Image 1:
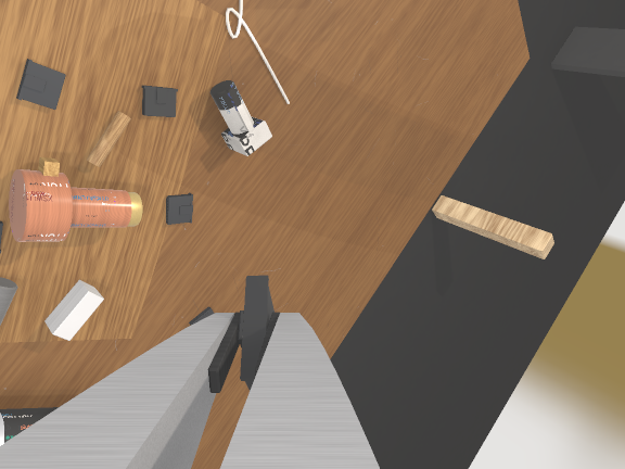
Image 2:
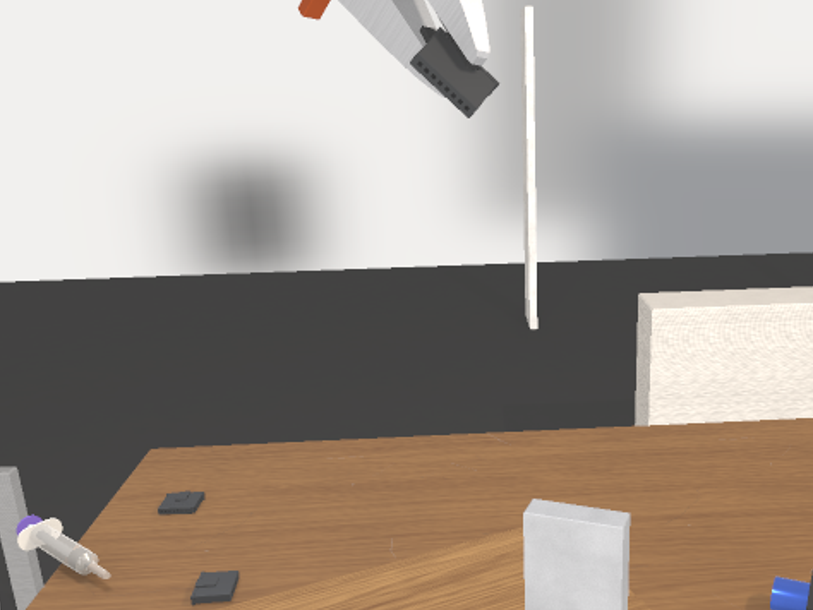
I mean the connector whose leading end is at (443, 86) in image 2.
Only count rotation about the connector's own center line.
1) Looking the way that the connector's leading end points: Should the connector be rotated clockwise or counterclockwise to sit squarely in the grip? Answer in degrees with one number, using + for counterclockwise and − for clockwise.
-3
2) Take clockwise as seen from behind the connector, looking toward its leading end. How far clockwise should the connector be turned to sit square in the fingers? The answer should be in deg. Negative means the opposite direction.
3
